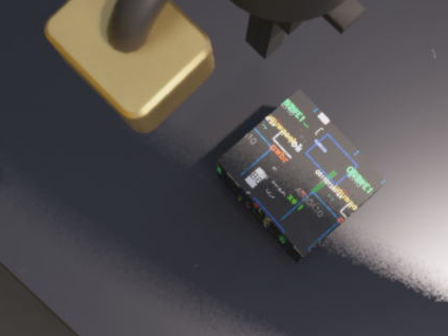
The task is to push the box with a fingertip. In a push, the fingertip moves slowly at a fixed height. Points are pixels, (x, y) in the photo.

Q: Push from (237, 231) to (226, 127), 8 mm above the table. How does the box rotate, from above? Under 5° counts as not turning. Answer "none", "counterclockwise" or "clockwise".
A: clockwise
